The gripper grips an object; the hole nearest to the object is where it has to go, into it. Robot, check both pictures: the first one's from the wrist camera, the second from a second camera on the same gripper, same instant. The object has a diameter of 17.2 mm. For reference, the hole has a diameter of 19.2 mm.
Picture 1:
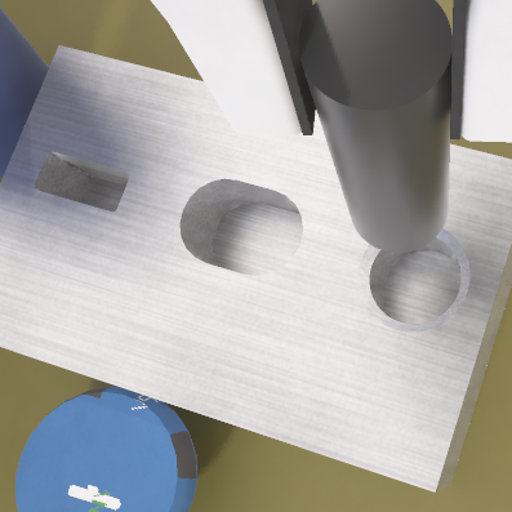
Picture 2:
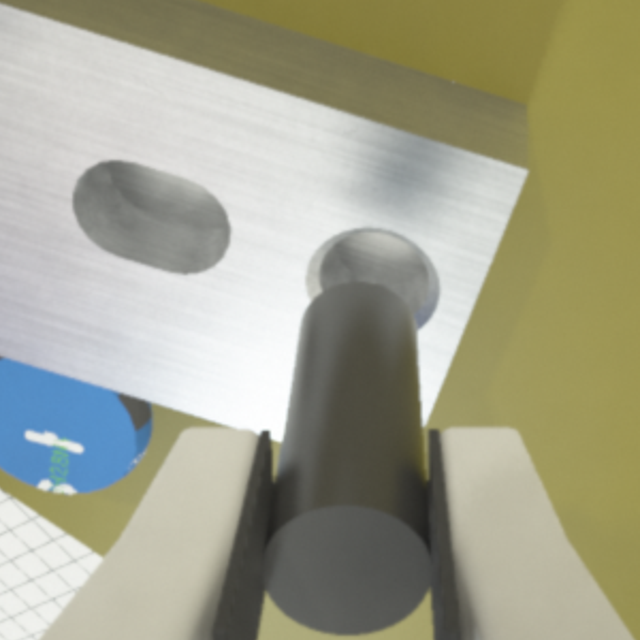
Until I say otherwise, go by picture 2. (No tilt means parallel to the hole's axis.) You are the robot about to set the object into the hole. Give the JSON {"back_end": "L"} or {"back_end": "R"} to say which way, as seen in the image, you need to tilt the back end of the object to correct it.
{"back_end": "L"}

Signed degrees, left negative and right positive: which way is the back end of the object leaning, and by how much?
+6°

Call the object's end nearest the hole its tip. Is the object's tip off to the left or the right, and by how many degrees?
The left, 6°

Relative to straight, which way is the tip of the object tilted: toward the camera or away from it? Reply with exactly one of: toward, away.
away

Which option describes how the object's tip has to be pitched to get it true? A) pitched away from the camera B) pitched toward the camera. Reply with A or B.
B

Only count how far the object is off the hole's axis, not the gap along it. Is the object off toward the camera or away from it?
toward

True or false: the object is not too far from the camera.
True

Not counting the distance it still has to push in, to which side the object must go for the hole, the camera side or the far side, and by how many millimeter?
To the far side, 7.2 mm.
